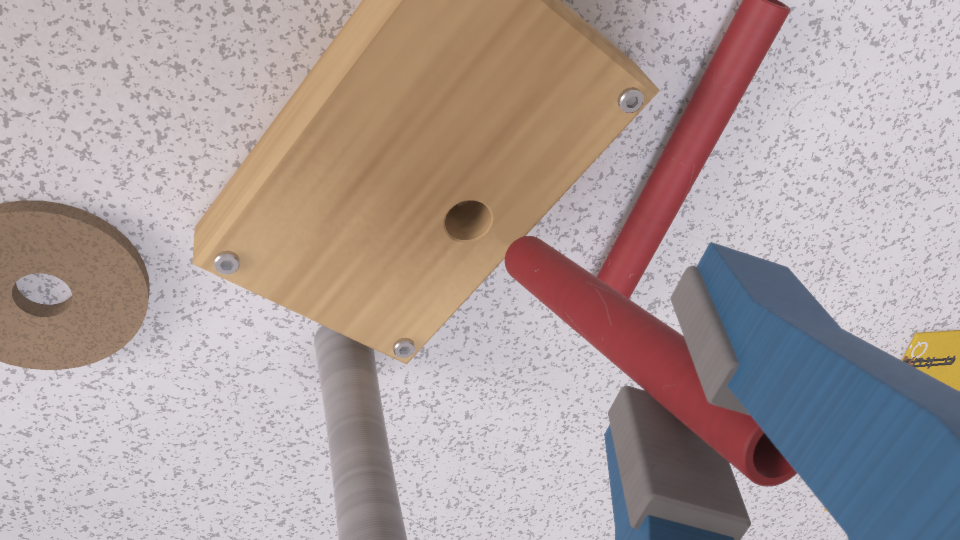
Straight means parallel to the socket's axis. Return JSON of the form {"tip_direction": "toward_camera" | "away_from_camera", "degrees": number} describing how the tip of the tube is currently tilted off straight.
{"tip_direction": "away_from_camera", "degrees": 16}

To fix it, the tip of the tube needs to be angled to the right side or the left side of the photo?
It needs to be angled to the right side.

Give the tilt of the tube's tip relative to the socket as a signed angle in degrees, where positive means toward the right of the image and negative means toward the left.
-11°

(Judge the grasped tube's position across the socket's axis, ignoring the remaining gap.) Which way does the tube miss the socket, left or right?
right

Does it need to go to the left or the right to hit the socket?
left

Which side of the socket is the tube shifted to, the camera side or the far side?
The far side, 7 mm.
